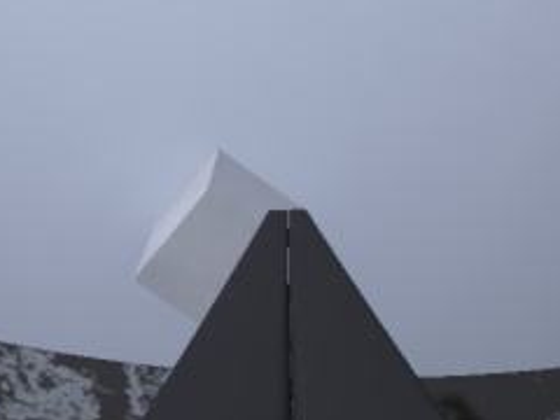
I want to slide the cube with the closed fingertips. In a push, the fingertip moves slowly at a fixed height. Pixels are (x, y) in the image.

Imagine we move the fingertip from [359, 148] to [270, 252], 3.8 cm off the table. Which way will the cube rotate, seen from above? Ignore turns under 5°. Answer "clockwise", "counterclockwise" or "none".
clockwise
